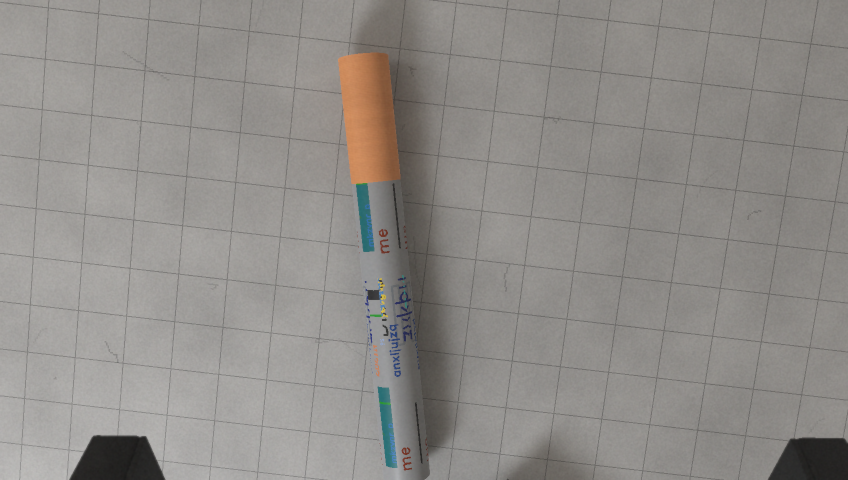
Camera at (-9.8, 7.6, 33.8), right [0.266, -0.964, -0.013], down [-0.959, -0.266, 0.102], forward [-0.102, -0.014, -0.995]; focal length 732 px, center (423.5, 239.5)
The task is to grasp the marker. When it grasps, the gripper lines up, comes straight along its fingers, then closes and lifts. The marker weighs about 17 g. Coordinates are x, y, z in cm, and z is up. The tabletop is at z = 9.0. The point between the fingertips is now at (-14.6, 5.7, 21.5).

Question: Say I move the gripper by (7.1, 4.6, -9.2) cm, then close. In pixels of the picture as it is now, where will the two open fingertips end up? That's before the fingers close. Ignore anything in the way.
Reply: (179, 62) and (553, 60)

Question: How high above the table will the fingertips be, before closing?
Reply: 3.2 cm

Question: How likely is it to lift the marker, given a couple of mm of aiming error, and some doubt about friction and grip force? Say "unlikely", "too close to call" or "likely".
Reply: unlikely

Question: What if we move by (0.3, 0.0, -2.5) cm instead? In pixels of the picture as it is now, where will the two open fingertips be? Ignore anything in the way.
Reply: (204, 398) and (724, 400)
